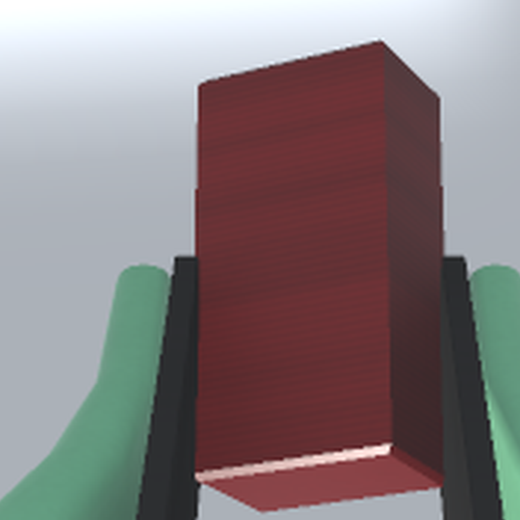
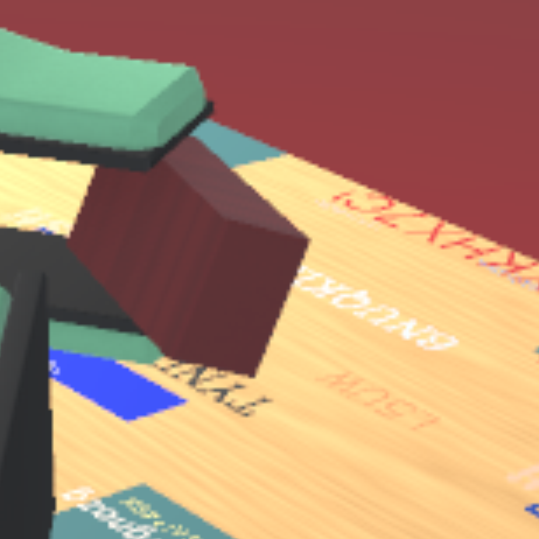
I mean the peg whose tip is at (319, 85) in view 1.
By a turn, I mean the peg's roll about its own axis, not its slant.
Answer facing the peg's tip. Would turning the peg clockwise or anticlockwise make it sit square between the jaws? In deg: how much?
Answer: Anticlockwise, 26.4°

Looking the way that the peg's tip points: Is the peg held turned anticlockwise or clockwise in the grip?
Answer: Anticlockwise
